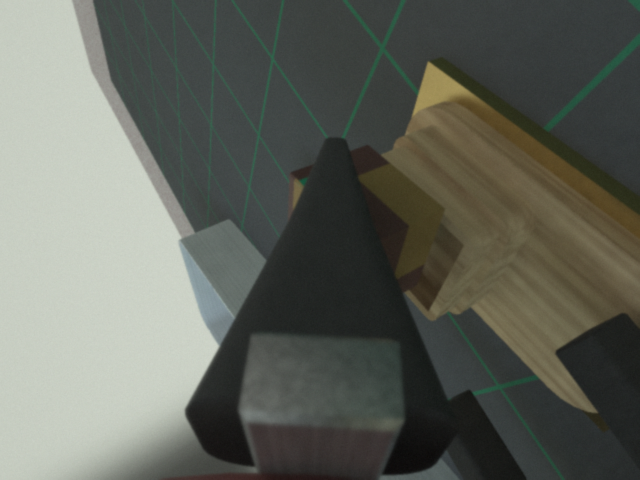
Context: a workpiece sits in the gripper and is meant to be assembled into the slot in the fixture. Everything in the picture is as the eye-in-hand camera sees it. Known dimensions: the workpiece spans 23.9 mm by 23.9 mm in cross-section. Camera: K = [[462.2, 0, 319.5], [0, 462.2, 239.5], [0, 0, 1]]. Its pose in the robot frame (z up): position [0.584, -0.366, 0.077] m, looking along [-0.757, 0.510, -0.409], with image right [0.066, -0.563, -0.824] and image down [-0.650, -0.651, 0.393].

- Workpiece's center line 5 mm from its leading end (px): (377, 223)

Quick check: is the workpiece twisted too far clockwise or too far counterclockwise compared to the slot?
counterclockwise

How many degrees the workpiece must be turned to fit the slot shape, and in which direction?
4.3° clockwise
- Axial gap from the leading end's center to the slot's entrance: 3 mm
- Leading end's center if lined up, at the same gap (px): (397, 245)

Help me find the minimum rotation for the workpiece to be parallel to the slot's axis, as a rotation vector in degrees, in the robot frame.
[0, -2, 0]
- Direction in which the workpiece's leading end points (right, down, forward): [0.82, -0.37, 0.44]

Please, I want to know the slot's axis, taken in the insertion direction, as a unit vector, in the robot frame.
[0.00, 0.00, -1.00]
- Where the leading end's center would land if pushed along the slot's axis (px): (402, 211)
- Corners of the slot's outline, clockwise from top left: (381, 166), (464, 245), (428, 311), (363, 238)

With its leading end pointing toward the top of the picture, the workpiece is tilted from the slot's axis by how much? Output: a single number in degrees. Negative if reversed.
-1.1

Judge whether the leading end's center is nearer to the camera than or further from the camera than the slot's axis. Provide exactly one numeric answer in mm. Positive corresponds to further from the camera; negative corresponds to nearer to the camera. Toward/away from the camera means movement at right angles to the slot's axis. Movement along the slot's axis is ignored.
-4

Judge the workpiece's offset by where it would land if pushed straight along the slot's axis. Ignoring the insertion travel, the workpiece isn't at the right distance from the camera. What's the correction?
Move it farther from the camera.
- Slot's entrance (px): (405, 241)
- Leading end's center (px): (394, 215)
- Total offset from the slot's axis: 8 mm
